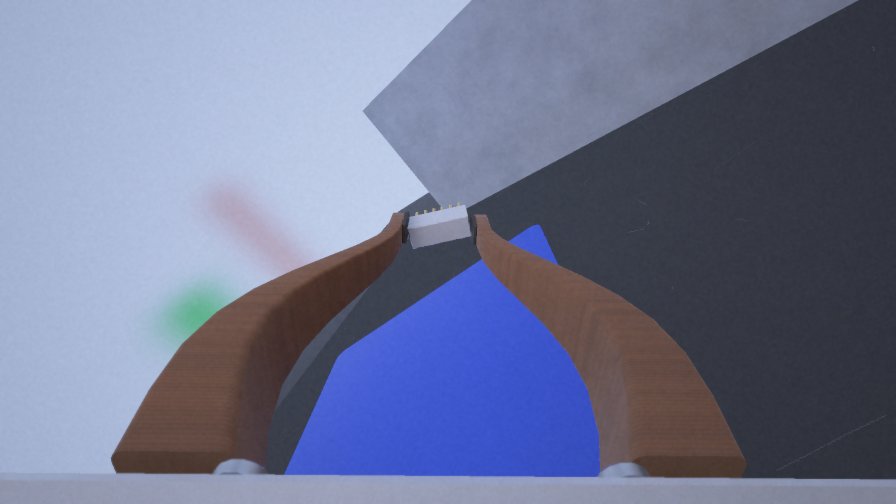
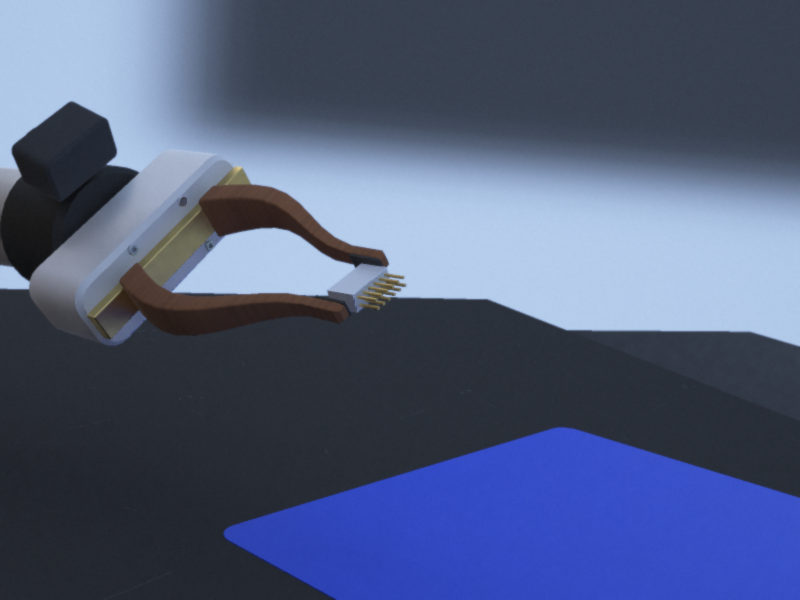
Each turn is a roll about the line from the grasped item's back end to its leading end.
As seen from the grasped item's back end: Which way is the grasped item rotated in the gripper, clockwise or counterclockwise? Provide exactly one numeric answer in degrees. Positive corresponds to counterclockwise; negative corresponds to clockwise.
+14
